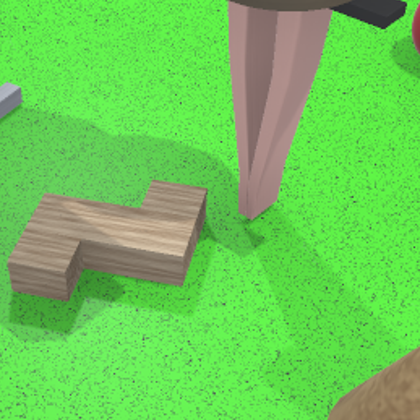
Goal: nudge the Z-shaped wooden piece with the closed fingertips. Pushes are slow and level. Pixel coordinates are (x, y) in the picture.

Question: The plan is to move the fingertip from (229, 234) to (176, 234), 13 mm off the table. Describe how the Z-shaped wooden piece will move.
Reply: It slides along with almost no turn.
